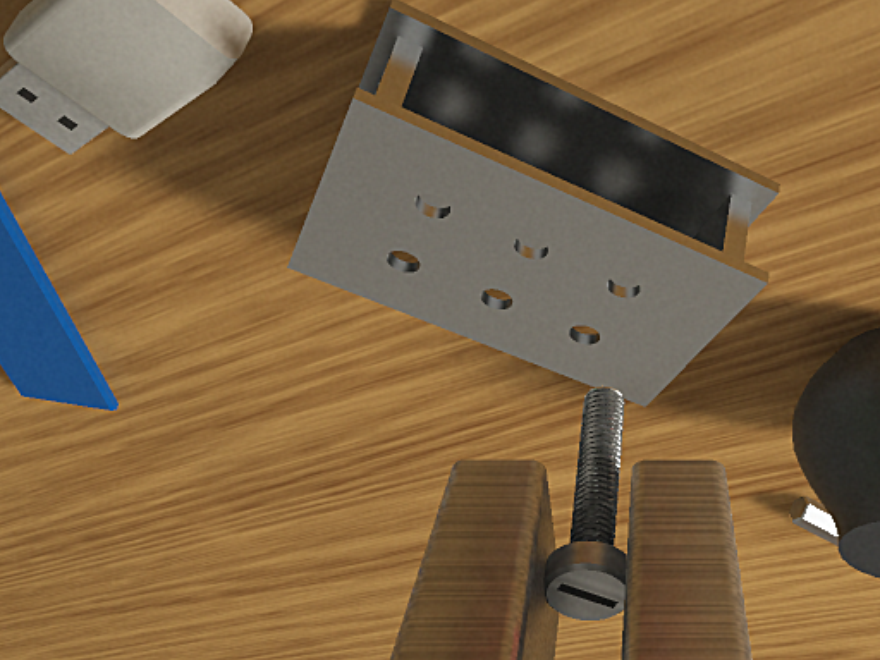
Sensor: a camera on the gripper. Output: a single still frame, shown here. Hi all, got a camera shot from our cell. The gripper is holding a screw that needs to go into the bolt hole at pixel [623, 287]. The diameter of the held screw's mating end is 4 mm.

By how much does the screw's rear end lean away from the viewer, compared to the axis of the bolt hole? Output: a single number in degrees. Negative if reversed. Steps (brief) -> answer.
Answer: If it were straight, the screw would be seen about 58° from end-on
It's seen about 43° from end-on
Its rear end leans 58 - 43 = 15° toward the viewer, so its tip points away from the viewer
Answer: -15
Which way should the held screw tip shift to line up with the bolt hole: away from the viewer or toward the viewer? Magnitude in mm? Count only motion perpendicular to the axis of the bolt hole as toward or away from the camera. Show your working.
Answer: Tip at (604, 400), bolt hole at (623, 287)
Gap along the axis ≈ 29.3 mm
Pushed straight in, it lands at (648, 180)
Its miss has a component of 109.4 px toward the viewer
Scale that way ≈ 5.53 px/mm
Offset = 109.4 / 5.53 = 19.8 mm
Answer: Away, 19.8 mm
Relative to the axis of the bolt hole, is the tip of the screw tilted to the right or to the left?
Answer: Left
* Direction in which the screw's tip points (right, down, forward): [-0.01, -0.69, 0.73]
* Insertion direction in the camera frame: [0.12, -0.83, 0.54]
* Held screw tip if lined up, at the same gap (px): (581, 492)
